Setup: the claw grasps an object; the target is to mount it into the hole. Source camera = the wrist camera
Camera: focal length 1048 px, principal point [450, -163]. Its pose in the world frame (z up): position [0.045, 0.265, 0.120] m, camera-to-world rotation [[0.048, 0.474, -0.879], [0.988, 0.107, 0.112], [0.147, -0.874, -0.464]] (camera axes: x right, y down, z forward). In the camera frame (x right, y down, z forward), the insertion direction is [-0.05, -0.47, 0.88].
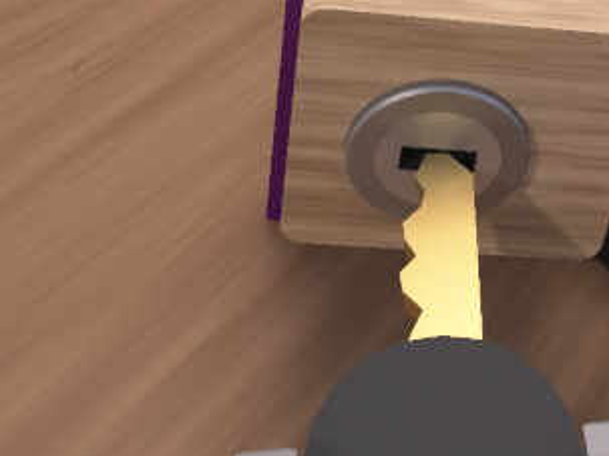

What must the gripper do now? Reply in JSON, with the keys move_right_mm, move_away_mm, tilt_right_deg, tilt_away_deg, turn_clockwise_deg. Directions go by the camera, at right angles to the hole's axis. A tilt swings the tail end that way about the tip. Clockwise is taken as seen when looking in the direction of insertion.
{"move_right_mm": 0.1, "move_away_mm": -0.1, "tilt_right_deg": 1, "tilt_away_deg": 0, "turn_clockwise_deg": 10}
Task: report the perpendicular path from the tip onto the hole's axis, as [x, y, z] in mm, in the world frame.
[0.0, 0.1, 0.1]
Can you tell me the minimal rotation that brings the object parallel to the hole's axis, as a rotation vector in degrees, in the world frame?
[0, -1, 1]
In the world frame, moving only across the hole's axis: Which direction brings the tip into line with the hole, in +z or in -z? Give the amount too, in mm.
0.1 mm +z
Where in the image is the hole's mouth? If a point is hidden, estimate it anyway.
[437, 160]
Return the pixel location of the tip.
[437, 162]
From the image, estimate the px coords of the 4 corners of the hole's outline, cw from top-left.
[401, 145], [478, 151], [473, 174], [397, 169]
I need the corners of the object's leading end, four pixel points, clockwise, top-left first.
[426, 153], [447, 153], [447, 170], [427, 171]
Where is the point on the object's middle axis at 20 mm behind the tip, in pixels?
[440, 335]
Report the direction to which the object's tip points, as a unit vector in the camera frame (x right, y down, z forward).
[-0.02, -0.48, 0.88]
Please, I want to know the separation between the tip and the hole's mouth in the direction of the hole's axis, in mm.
0.2
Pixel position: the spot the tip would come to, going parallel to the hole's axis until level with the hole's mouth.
[437, 161]
